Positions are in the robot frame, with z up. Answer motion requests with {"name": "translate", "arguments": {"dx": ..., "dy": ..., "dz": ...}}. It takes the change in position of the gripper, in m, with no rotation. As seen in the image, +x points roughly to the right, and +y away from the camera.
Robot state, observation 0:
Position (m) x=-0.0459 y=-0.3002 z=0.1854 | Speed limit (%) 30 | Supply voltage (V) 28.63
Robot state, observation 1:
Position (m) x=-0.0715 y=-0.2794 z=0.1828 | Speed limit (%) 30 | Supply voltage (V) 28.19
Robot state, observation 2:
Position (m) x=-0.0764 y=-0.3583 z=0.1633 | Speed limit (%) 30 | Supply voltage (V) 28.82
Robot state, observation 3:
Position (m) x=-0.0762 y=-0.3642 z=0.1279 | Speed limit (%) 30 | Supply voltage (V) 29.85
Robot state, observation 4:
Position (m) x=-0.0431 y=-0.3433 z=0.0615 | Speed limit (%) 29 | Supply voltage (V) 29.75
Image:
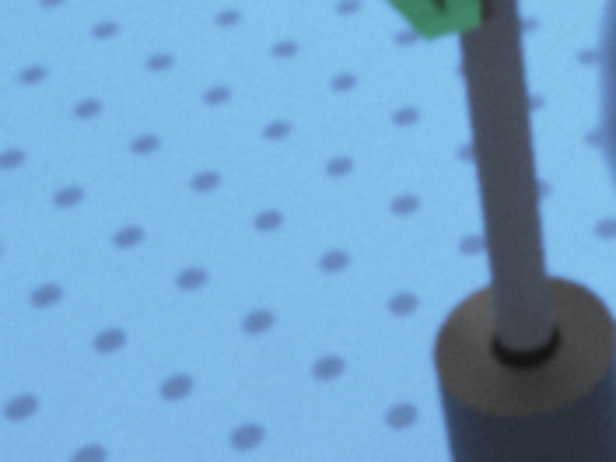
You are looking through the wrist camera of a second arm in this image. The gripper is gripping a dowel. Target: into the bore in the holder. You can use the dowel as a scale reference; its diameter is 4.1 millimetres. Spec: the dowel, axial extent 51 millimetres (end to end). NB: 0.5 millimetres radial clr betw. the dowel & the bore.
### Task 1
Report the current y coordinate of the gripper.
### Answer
-0.3433
